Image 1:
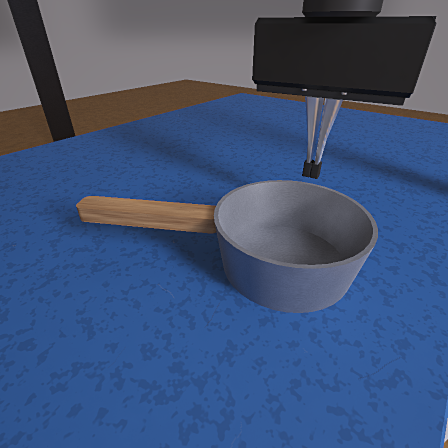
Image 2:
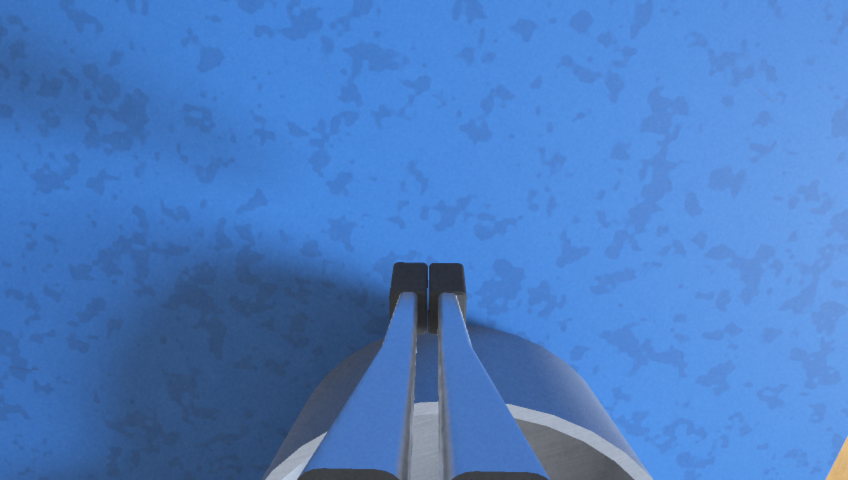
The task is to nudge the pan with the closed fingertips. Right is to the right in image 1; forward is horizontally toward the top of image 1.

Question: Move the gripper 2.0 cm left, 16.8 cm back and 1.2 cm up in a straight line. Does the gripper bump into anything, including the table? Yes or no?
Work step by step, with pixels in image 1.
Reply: Path of the gripper's tip: [310, 175] to [351, 286]
Height above the table: 4.6 cm to 5.7 cm
After 2.7 cm, a finger hits the pan at [321, 186].
Answer: Yes
